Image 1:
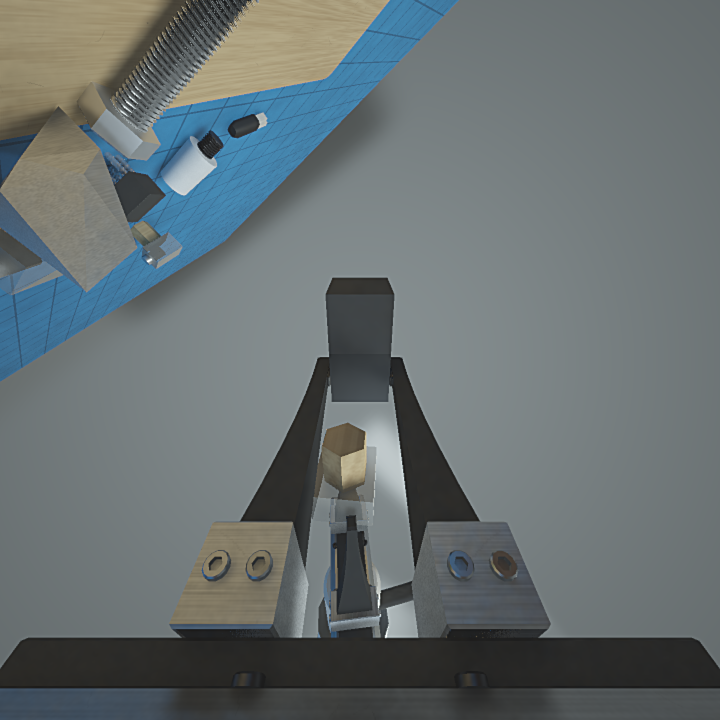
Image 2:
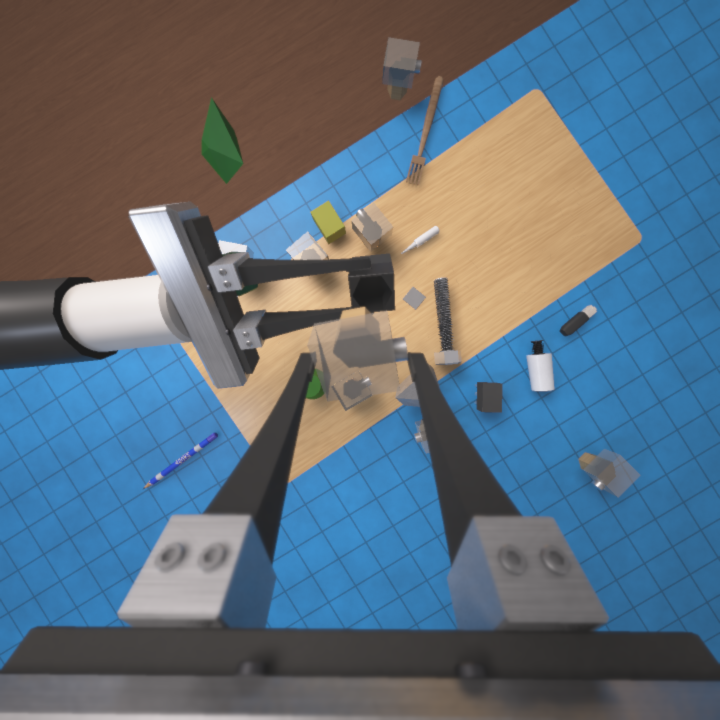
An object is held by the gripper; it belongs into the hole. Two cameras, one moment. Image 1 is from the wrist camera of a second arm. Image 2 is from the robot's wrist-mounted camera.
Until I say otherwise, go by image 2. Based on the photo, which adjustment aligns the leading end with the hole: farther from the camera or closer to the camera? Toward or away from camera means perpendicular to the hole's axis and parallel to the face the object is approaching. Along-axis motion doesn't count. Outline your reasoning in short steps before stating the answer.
Image 2: leading end at x=357, y=325, hole at x=372, y=294
Image 1: leading end at x=344, y=438, hole at x=359, y=385
Let g be the gap along the axis, d the offset away from image 2's camera, and s the offset to the right in image 2
s ≈ -8.7 mm
In image 2 it looks 18.8 mm out along the axis: 0.35 g + 0.93 d + 0.06 s = 18.8
In image 1 it looks 29.6 mm out along the axis: 0.84 g + 0.07 d - 0.54 s = 29.6
Solving: g = 28.8 mm, d = 9.9 mm
Final answer: closer
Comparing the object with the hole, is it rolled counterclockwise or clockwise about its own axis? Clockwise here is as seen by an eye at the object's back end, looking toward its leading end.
counterclockwise
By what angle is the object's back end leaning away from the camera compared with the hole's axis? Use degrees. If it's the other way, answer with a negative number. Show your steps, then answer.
If it were straight, the object would be seen about 27° from end-on
It's seen about 27° from end-on
Its back end leans 27 - 27 = 0°
Final answer: 0
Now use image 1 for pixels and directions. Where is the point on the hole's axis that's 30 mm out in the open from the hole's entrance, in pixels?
x=359, y=427
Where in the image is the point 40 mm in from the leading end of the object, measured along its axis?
x=346, y=484
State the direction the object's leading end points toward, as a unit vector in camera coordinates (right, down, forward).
[0.00, -0.87, -0.50]
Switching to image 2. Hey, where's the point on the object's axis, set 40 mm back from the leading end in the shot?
x=356, y=360
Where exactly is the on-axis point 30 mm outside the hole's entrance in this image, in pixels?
x=372, y=312
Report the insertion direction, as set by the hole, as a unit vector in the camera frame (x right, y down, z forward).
[0.04, -0.56, 0.83]
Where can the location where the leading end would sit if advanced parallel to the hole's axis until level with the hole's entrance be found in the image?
x=359, y=306
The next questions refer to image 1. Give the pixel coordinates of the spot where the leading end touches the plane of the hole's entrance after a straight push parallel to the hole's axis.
x=343, y=395
